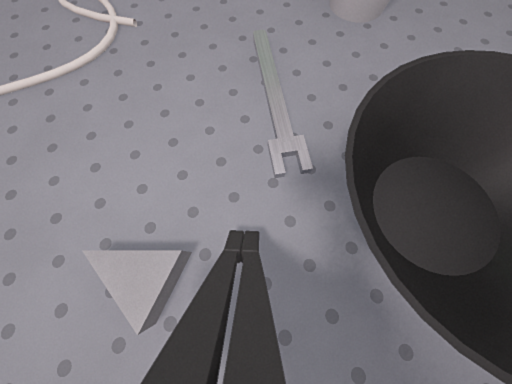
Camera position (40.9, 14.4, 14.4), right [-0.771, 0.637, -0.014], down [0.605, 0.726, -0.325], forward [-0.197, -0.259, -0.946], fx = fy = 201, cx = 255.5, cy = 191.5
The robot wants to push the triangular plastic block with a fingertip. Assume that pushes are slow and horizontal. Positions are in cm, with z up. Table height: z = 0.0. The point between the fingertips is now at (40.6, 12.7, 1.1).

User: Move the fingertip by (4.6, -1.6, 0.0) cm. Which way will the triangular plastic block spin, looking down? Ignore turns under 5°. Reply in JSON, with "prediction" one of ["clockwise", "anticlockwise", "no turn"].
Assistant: {"prediction": "anticlockwise"}

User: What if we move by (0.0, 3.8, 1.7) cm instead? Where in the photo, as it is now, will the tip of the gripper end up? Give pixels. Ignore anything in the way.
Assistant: (286, 288)

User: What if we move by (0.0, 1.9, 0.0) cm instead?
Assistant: (263, 260)

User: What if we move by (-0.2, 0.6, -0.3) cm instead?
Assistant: (252, 242)
